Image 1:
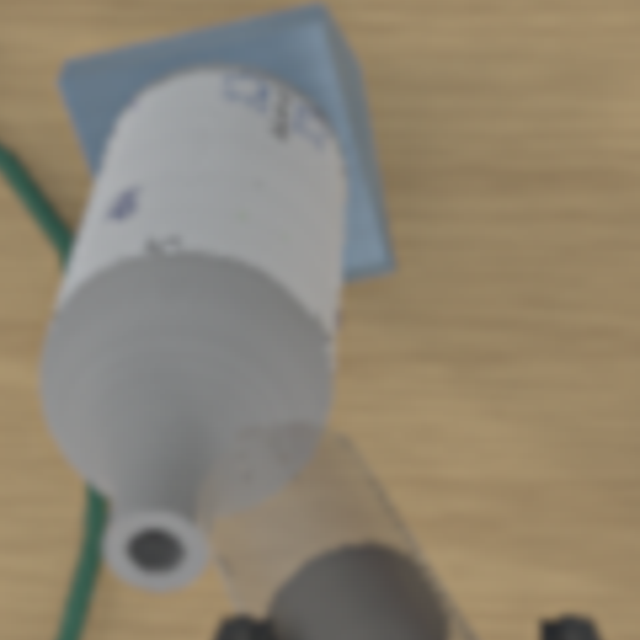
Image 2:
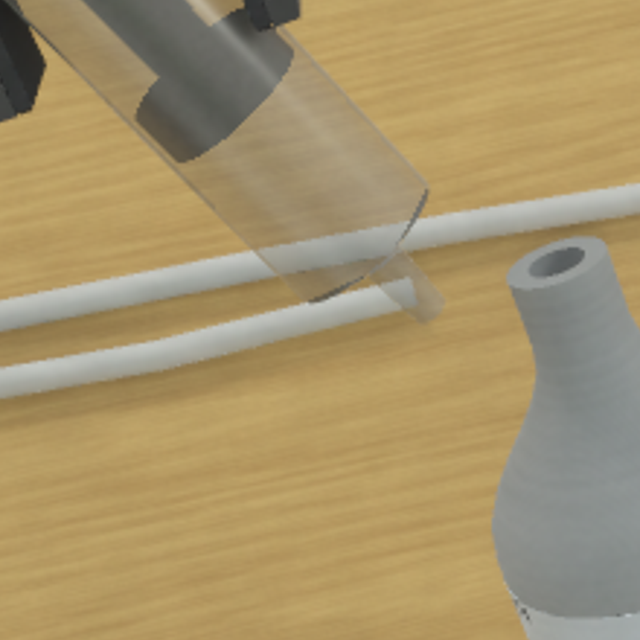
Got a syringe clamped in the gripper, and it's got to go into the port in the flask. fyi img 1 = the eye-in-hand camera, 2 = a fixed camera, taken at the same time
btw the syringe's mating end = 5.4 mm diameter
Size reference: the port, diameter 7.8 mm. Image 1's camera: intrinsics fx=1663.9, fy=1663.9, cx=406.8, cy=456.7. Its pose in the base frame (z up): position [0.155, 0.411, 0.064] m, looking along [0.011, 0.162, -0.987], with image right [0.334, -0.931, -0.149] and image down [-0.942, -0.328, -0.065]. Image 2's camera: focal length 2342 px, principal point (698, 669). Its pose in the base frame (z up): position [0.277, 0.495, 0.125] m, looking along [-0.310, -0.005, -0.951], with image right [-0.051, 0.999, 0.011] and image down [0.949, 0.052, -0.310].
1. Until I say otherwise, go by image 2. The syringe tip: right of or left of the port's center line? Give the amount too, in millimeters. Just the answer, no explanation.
left, 16.5 mm
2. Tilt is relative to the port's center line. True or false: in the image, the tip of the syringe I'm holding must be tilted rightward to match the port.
False
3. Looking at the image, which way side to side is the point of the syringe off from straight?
Right
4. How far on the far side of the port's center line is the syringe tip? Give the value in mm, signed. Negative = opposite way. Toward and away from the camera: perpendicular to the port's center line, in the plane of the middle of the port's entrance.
-23.0
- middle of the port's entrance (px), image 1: (155, 551)
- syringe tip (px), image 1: (253, 442)
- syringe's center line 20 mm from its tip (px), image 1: (305, 539)
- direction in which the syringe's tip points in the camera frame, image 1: [-0.36, -0.53, 0.77]
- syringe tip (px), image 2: (432, 311)
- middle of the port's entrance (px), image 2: (556, 262)
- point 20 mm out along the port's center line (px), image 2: (504, 119)
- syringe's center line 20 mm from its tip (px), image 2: (316, 190)
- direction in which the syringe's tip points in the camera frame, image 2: [0.60, 0.61, 0.51]
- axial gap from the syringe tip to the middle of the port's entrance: 9.1 mm
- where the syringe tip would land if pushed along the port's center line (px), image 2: (458, 377)
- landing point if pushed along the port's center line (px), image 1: (258, 398)
